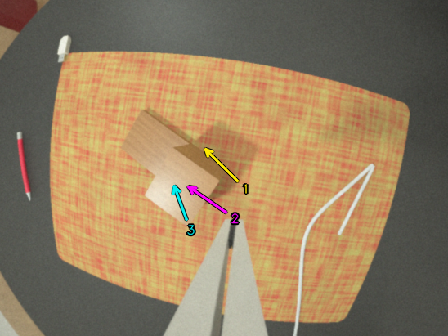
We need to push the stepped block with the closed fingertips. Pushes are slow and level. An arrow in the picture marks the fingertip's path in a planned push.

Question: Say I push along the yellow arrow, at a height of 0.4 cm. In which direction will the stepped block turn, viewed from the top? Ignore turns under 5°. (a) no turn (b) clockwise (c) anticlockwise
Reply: c
